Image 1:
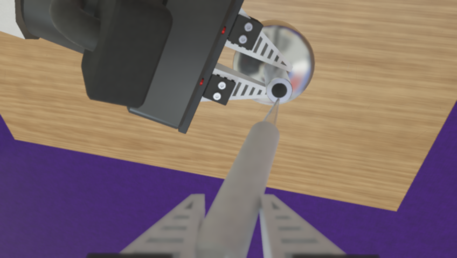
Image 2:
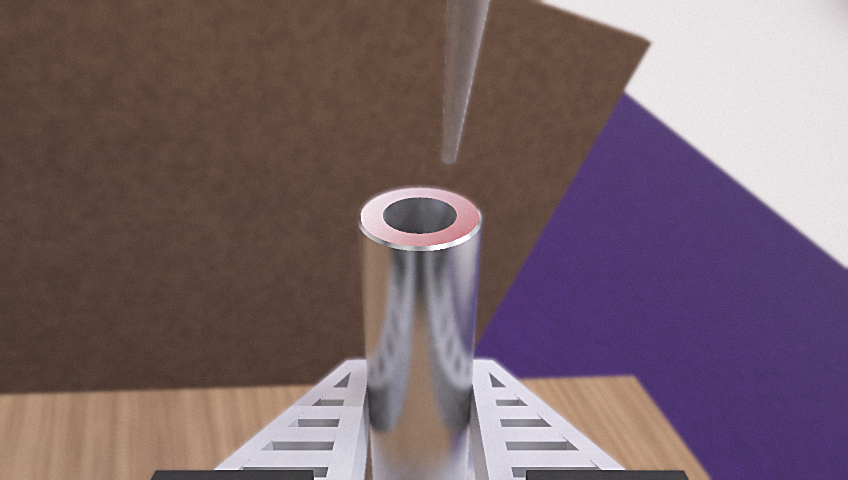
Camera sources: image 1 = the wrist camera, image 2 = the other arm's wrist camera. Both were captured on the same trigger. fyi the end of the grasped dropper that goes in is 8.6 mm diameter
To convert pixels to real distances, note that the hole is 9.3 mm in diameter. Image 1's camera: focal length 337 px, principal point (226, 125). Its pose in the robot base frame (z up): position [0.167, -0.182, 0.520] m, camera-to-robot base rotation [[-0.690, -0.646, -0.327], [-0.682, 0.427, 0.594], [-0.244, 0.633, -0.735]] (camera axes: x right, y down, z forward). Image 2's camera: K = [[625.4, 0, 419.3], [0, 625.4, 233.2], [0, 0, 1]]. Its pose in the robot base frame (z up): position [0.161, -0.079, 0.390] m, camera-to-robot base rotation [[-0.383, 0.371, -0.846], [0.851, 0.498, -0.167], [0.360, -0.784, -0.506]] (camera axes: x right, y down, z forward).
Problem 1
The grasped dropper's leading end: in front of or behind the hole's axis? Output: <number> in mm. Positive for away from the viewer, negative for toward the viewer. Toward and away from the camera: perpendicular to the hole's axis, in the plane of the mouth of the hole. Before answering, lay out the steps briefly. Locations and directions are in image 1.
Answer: Image 1: tip at (278, 99), hole at (279, 90)
Image 2: tip at (448, 160), hole at (419, 214)
Let g be the gap along the axis, d the offset away from image 1's camera, and s the offset to the right in image 1
s ≈ -1.6 mm
In image 1 it looks 5.0 mm out along the axis: 0.28 g + 0.96 d + 0.01 s = 5.0
In image 2 it looks 6.6 mm out along the axis: 0.87 g + 0.31 d + 0.38 s = 6.6
Solving: g = 7.2 mm, d = 3.1 mm
So: 3.1
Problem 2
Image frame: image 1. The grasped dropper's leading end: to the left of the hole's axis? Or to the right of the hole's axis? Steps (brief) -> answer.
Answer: Tip at (278, 99), hole at (279, 90)
Gap along the axis ≈ 7.2 mm
Pushed straight in, it lands at (277, 96)
Its miss has a component of 2.8 px to the left
Scale that way ≈ 1.71 px/mm
Offset = 2.8 / 1.71 = 1.6 mm
So: Left
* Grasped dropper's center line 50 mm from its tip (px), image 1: (265, 132)
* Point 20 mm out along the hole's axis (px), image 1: (281, 100)
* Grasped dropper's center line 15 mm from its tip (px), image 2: (463, 40)
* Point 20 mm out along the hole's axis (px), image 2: (419, 55)
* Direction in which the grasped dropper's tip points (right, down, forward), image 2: [-0.07, 0.76, 0.65]
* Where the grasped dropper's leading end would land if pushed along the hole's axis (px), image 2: (447, 211)
